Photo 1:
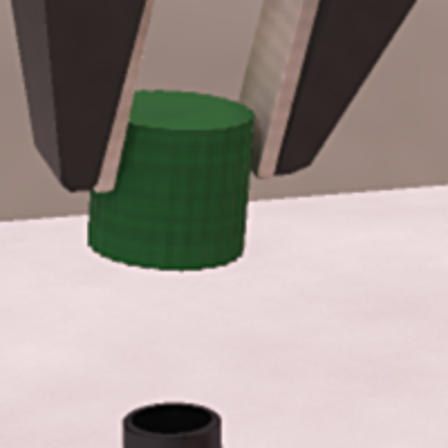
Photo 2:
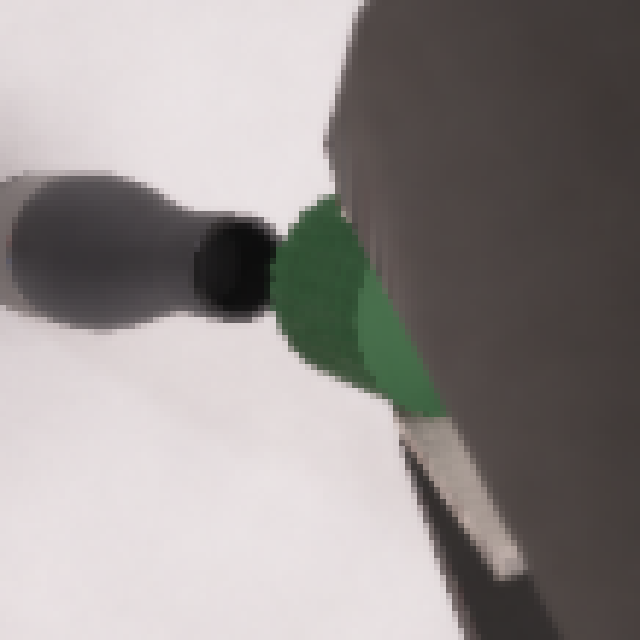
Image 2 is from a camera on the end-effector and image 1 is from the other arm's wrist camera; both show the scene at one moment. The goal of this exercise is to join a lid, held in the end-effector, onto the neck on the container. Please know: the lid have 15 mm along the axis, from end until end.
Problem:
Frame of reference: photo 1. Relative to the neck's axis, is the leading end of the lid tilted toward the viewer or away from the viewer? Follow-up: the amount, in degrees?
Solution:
2° away

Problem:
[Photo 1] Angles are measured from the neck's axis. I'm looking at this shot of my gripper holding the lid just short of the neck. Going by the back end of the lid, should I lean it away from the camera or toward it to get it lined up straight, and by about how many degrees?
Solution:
Away from the camera, 2°

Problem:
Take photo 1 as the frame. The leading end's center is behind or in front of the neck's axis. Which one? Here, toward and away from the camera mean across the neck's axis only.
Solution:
behind
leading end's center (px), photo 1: [165, 245]
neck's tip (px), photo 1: [171, 419]
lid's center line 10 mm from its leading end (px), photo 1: [171, 156]
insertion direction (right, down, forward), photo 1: [0.04, 0.96, 0.26]
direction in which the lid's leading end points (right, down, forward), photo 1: [-0.06, 0.96, 0.29]
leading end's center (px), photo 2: [359, 281]
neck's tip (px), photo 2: [241, 268]
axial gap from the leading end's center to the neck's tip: 19.3 mm
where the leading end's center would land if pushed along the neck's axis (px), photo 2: [256, 269]
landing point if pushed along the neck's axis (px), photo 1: [170, 413]
